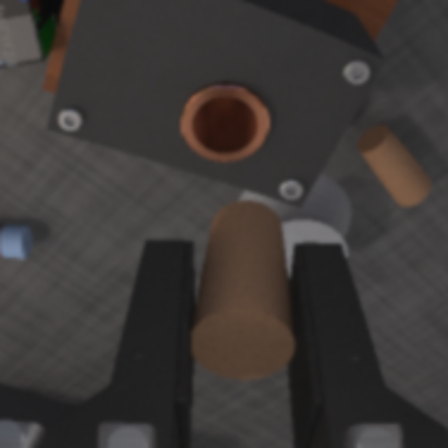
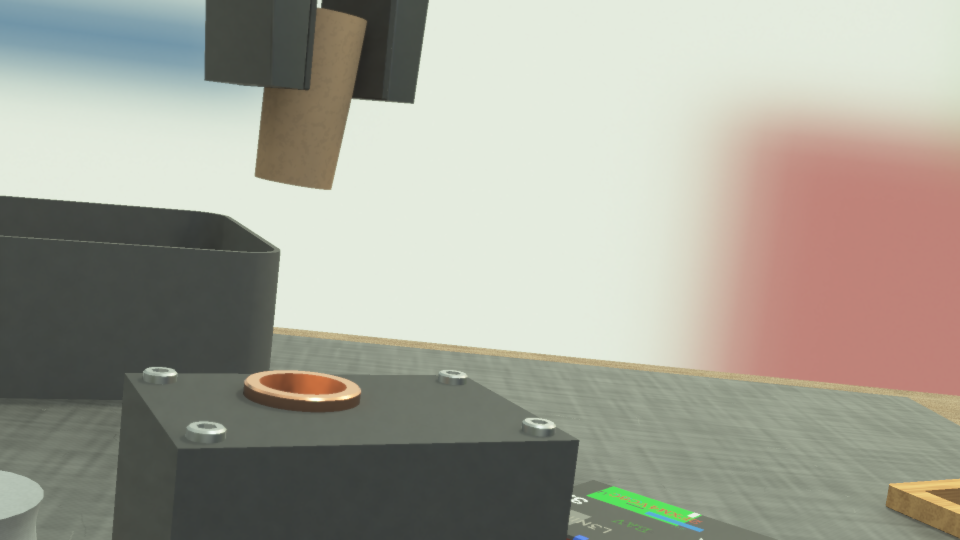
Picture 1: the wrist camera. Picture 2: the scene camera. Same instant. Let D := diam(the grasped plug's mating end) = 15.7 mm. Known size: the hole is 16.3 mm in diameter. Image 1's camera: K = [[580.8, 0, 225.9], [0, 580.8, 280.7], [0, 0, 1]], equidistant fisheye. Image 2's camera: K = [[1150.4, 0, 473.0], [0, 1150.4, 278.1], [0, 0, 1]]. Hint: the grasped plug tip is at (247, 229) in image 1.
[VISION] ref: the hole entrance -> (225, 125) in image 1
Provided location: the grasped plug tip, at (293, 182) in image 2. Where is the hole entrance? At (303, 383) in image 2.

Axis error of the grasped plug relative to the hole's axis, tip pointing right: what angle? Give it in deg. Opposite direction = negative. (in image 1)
3

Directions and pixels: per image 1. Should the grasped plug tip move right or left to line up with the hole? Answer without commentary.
left

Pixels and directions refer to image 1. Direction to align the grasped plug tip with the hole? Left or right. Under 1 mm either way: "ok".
left

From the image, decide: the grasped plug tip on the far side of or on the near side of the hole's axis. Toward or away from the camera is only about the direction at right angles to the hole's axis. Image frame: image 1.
far side

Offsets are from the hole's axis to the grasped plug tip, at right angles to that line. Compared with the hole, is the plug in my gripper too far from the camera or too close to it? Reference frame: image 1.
It's too far from the camera.

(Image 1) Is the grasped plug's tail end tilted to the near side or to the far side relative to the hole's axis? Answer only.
near side

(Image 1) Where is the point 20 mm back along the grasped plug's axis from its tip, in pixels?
(244, 299)

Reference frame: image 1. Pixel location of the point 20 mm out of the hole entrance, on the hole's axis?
(225, 169)

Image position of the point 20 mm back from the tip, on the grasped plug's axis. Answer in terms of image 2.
(311, 73)

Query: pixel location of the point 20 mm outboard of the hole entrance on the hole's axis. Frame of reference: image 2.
(313, 278)

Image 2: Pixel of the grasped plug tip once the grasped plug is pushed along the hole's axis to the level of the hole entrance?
(274, 381)

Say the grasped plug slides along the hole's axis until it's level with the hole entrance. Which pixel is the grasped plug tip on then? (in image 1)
(242, 137)

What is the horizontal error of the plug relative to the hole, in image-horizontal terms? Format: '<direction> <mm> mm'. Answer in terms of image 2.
left 5.4 mm

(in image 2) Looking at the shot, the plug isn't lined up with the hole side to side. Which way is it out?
Left

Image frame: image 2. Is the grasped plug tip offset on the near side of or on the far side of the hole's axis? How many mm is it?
0.2 mm to the near side

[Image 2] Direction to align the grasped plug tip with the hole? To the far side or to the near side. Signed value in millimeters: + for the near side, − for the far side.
-0.2
